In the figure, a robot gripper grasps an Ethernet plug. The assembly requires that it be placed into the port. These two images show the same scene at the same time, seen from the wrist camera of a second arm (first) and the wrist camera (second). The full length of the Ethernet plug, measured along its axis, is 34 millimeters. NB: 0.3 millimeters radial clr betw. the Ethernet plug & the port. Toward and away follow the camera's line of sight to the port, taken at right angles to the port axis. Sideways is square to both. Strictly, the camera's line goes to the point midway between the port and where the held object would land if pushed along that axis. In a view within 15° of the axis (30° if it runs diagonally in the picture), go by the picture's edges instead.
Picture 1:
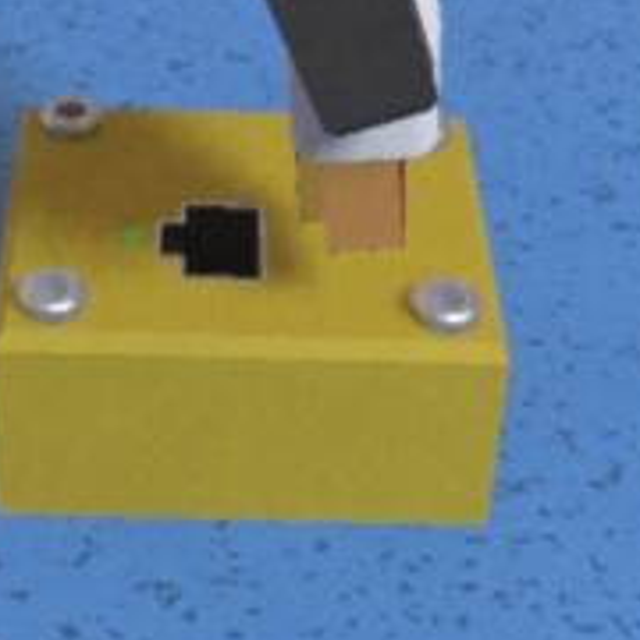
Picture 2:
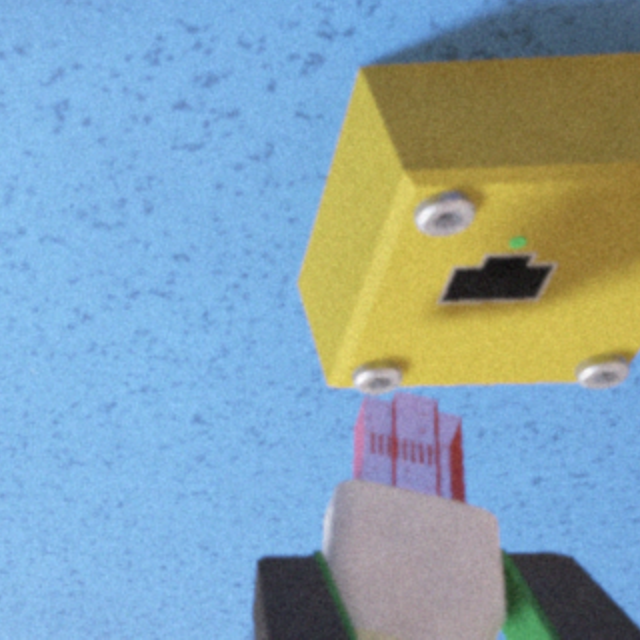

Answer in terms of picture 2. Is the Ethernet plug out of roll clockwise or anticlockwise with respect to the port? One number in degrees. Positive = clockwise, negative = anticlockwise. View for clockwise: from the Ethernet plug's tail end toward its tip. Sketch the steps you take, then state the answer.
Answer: Across its tip, its midline runs from [359, 410] to [454, 430]
Matched to the port, that would run from [359, 410] to [454, 430]
So it's rolled about 0°
Final answer: 0
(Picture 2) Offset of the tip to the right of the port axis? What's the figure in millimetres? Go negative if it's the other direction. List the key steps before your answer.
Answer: Tip at [406, 420], port at [496, 283]
Gap along the axis ≈ 13.1 mm
Pushed straight in, it lands at [378, 337]
Its miss has a component of 130.5 px to the left
Scale that way ≈ 8.01 px/mm
Offset = 130.5 / 8.01 = 16.3 mm
Final answer: -16.3
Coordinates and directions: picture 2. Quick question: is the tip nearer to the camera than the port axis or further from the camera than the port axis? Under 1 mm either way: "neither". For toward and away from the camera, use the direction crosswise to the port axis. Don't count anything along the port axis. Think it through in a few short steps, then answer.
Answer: Picture 2: tip at [406, 420], port at [496, 283]
Picture 1: tip at [362, 200], port at [222, 241]
Let g be the gap along the axis, d the offset away from picture 2's camera, and s the offset to the right in picture 2
s ≈ -16.3 mm
In picture 2 it looks 13.2 mm out along the axis: 0.83 g + 0.55 d + 0.03 s = 13.2
In picture 1 it looks 11.9 mm across the axis (right is positive): 0.89 d - 0.46 s = 11.9
Solving: g = 13.2 mm, d = 4.9 mm
Final answer: further
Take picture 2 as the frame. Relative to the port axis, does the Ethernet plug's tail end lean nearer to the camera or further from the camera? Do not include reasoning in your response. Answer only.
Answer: nearer
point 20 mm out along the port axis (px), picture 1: [229, 55]
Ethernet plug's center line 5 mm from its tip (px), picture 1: [361, 162]
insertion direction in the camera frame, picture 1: [-0.04, 0.79, 0.61]
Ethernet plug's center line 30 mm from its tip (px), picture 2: [409, 631]
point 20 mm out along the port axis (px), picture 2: [557, 416]
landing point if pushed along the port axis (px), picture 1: [351, 322]
